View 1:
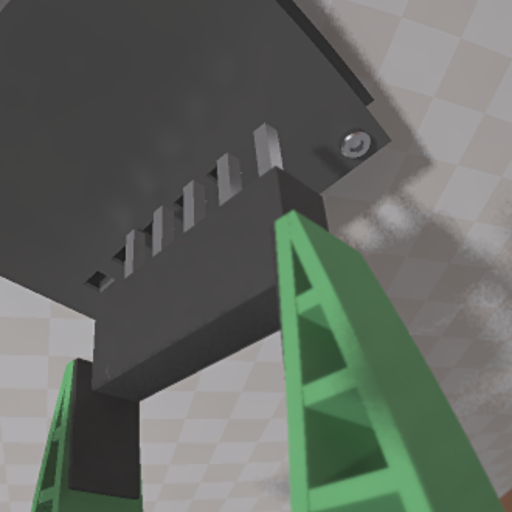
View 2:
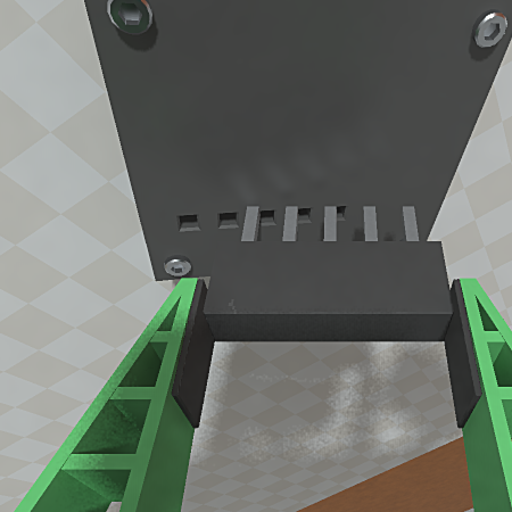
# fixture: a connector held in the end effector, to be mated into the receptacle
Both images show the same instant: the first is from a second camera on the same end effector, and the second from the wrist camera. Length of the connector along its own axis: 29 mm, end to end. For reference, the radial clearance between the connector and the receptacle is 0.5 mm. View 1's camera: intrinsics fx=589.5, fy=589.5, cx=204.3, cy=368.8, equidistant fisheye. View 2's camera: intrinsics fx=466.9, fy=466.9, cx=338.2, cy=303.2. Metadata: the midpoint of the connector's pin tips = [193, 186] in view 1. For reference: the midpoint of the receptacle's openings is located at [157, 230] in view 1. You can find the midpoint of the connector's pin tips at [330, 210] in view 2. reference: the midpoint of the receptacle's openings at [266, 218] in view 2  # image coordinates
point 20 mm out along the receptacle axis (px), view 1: [177, 314]
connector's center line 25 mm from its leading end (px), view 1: [198, 322]
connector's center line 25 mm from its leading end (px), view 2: [329, 307]
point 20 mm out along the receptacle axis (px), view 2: [283, 290]
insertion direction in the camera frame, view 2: [-0.25, -0.79, 0.56]
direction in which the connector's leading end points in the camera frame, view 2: [0.00, -0.80, 0.60]
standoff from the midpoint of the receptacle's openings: 4 mm
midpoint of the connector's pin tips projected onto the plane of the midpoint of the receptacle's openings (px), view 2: [325, 196]
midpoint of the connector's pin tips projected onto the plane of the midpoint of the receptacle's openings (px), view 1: [188, 171]

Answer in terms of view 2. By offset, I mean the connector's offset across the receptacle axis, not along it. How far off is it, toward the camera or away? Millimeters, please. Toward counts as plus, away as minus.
+1 mm

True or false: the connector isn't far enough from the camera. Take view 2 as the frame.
True

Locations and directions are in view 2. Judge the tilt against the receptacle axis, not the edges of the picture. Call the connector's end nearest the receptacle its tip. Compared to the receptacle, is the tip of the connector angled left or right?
Right.

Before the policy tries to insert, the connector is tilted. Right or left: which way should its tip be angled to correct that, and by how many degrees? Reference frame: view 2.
Left, 14 degrees

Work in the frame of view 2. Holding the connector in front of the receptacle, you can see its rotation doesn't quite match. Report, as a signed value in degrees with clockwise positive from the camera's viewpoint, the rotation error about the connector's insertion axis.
-9 degrees

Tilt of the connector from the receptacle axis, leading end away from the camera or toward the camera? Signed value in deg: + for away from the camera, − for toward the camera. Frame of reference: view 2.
3

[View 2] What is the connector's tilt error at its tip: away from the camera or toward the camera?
The tip is off by 3° away from the camera.
